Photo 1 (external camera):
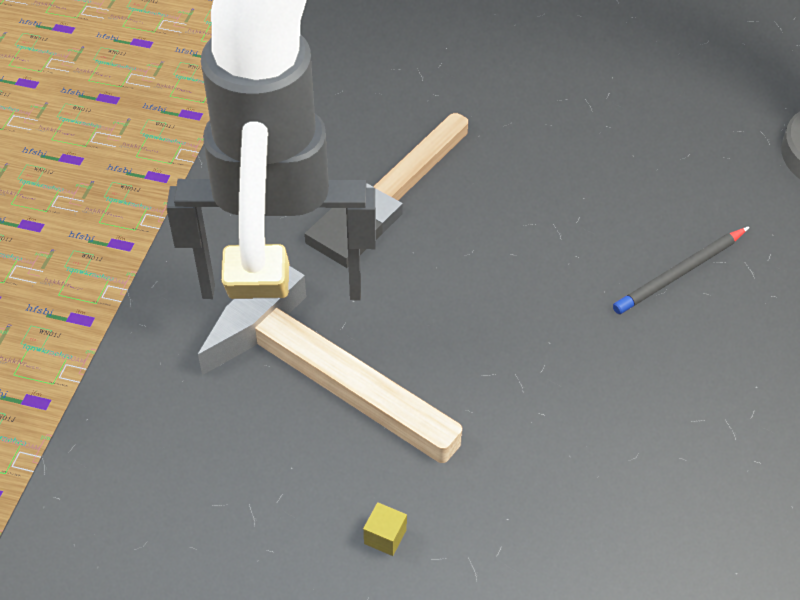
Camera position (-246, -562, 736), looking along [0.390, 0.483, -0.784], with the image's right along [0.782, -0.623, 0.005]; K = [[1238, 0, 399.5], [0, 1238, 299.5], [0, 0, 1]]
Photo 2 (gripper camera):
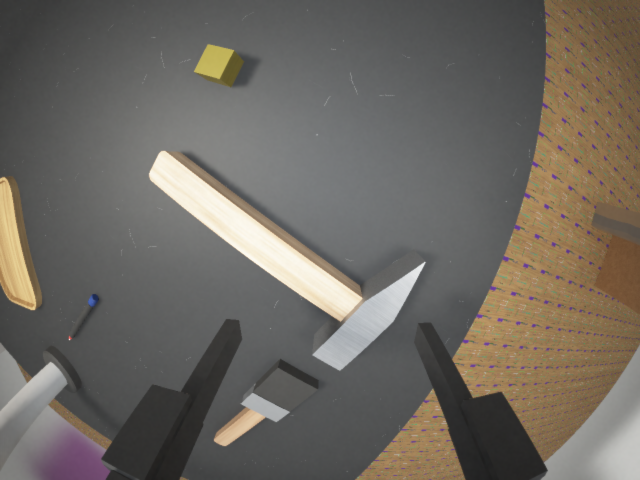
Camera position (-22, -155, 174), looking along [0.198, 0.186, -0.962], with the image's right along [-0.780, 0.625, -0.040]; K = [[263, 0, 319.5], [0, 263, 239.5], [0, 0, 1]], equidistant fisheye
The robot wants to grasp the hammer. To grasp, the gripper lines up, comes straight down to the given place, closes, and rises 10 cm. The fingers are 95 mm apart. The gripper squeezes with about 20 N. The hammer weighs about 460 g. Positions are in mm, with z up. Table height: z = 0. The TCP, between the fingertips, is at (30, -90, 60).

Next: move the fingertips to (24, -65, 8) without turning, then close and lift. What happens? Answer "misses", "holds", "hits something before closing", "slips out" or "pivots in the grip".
holds
